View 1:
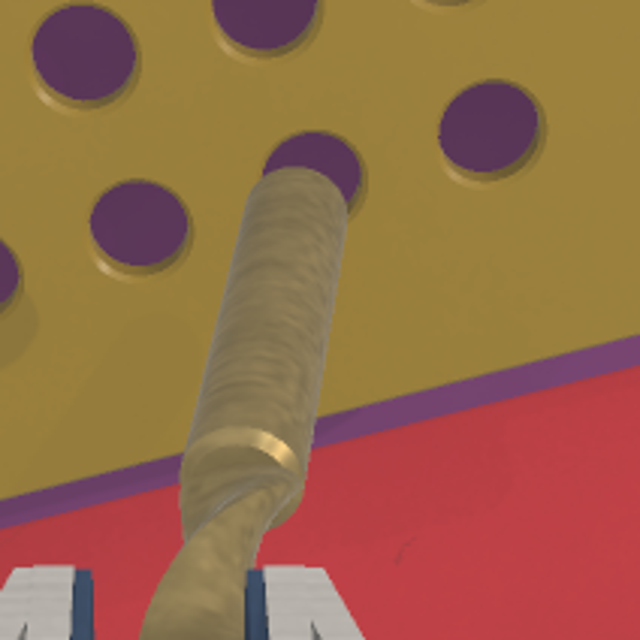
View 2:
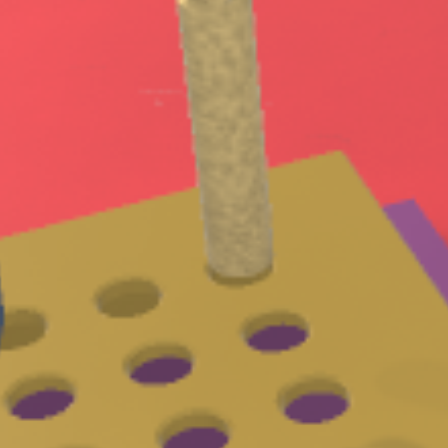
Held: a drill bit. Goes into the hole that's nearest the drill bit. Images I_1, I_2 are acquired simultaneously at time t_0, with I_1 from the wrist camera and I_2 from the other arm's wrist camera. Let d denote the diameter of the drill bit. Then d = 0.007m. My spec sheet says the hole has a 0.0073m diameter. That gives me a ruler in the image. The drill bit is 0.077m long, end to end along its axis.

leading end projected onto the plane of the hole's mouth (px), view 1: (289, 149)
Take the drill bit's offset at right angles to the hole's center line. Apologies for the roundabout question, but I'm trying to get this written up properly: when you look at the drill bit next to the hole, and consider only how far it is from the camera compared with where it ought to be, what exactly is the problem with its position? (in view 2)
It's too close to the camera
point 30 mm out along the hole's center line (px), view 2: (244, 91)
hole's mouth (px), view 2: (276, 328)
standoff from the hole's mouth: 10.9 mm
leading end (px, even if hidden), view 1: (297, 211)
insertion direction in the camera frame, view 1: [-0.03, -0.63, 0.78]
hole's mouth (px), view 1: (312, 184)
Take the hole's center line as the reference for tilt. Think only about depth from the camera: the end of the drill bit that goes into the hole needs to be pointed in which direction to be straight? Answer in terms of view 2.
Toward the camera
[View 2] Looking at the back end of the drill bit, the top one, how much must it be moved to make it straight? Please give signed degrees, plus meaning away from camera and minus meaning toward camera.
+8°
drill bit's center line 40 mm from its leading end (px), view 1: (229, 539)
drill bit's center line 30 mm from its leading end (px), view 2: (217, 27)
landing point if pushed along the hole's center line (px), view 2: (252, 340)
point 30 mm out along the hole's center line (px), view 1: (338, 379)
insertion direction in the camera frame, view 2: [0.06, 0.79, 0.61]
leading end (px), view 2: (241, 259)
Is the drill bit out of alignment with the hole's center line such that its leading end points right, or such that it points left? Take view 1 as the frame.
right
